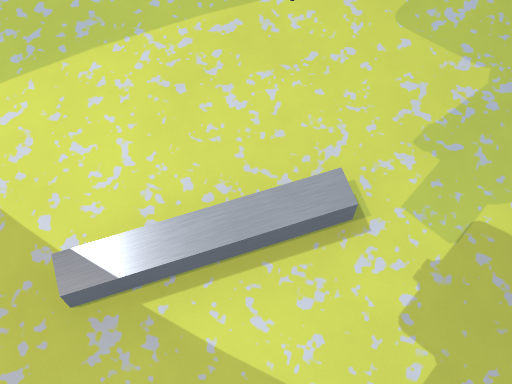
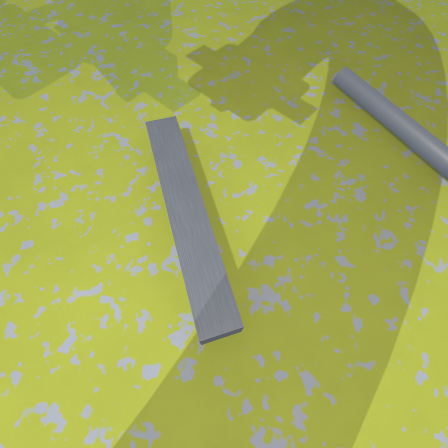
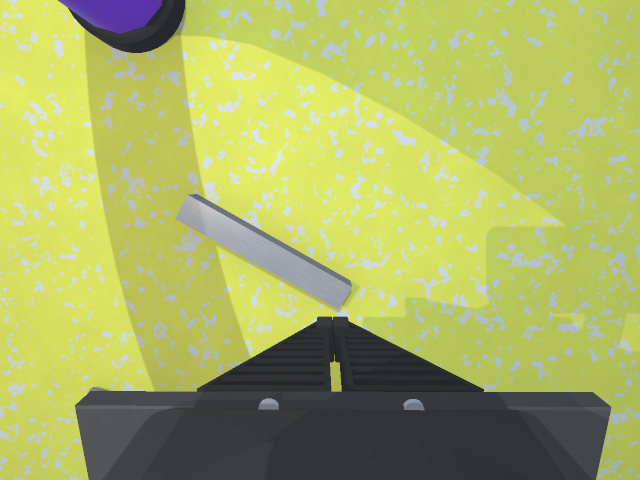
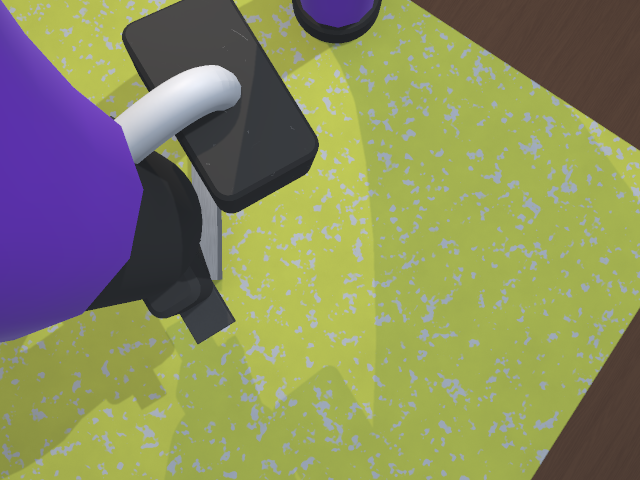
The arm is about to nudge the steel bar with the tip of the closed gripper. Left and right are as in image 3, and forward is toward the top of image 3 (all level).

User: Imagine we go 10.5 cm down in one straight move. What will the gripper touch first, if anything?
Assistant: Nothing
